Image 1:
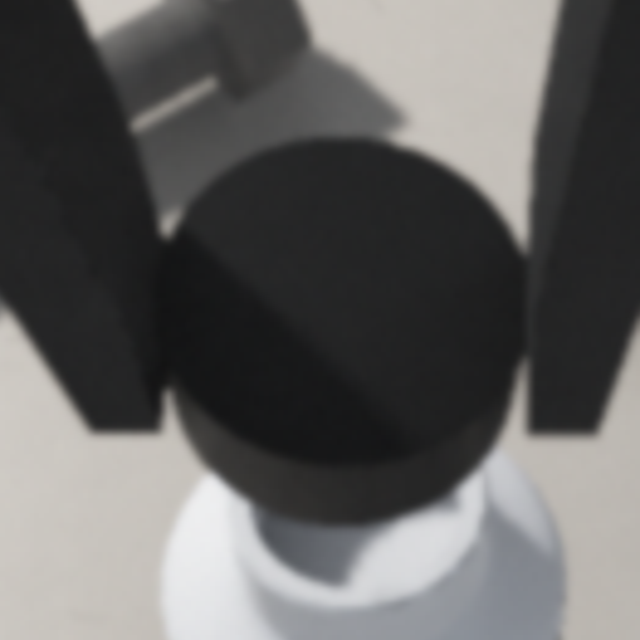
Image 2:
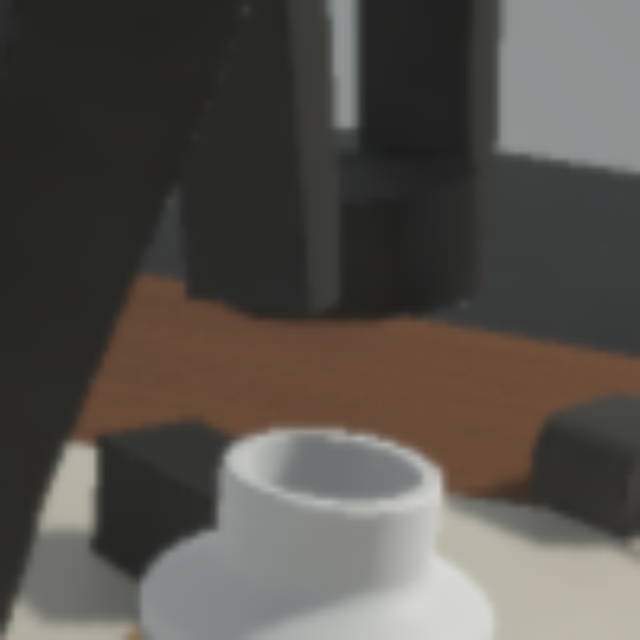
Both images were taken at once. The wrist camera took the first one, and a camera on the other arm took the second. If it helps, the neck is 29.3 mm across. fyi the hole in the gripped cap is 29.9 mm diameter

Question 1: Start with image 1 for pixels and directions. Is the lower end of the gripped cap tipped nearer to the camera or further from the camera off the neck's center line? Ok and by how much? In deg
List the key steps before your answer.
If it were straight, the gripped cap would be seen about 35° from end-on
It's seen about 26° from end-on
Its rear end leans 35 - 26 = 9° nearer to the camera, so its lower end points further from the camera
=> further, 9°
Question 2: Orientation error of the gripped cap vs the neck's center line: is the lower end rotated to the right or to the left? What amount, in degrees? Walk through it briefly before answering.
Lower end at (344, 367)
10 mm back along its center line: (344, 319)
If it were straight, that would be at (338, 306)
The difference has a component of 5.2 px to the right
At about 10.75 px/mm, that's 5.2 / 10.75 = 0.5 mm
Its rear end leans asin(0.5 / 10) = 3° that way, so its lower end points to the left
=> left, 3°
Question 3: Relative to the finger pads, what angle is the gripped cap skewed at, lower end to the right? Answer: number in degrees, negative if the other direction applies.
-4
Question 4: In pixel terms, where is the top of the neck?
(357, 492)
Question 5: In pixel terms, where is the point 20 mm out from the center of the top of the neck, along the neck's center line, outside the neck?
(346, 391)
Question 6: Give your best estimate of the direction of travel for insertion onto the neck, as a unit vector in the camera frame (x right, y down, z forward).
[-0.03, 0.54, 0.84]
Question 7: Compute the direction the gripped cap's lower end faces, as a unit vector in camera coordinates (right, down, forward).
[-0.10, 0.41, 0.90]
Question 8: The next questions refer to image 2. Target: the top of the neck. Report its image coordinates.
(333, 467)
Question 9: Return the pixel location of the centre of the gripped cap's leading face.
(351, 289)
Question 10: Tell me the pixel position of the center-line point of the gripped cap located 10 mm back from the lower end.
(346, 213)
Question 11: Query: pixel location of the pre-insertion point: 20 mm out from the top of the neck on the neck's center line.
(348, 322)
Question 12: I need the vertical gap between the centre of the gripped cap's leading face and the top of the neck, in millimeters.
24.5 mm
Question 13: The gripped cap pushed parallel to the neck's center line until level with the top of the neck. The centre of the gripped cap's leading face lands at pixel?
(333, 467)
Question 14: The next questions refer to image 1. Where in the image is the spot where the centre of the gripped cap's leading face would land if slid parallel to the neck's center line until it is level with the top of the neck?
(357, 492)
